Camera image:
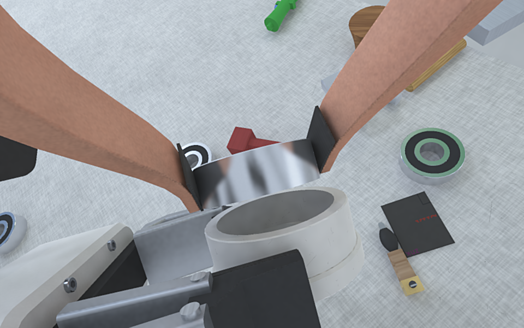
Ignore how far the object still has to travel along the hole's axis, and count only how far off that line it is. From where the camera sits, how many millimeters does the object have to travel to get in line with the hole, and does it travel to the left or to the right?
3.2 mm, to the right
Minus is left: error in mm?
-3.2 mm
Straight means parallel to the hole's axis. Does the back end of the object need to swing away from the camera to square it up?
No
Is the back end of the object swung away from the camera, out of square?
Yes
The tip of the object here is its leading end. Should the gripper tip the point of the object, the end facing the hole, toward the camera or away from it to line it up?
Away from it
